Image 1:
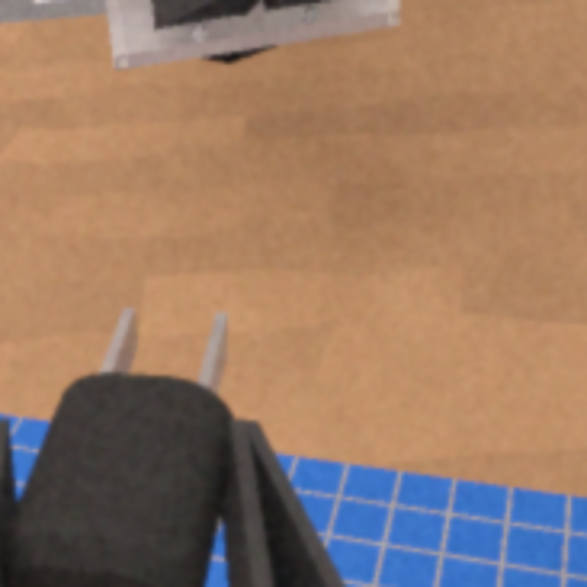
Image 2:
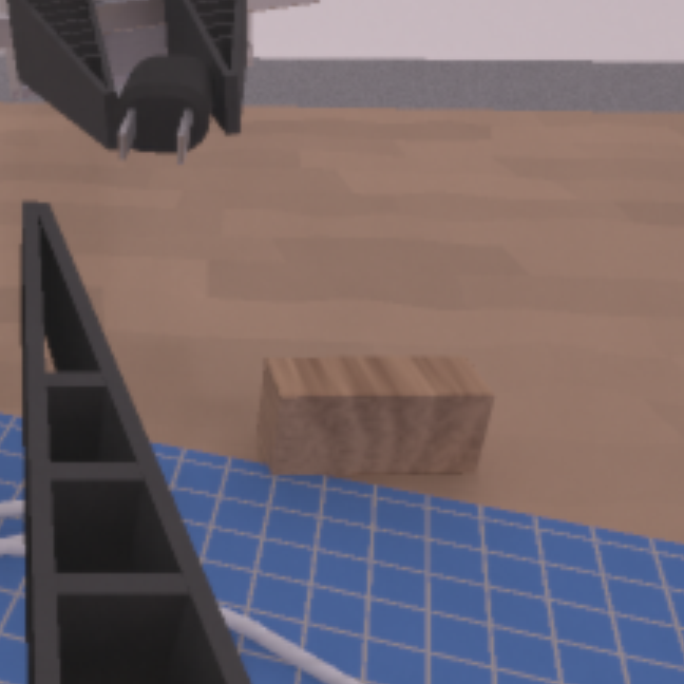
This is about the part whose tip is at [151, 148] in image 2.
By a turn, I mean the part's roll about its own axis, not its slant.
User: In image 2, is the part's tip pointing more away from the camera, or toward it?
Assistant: toward
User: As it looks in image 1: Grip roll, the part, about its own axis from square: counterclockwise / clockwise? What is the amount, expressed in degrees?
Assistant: counterclockwise, 6 degrees
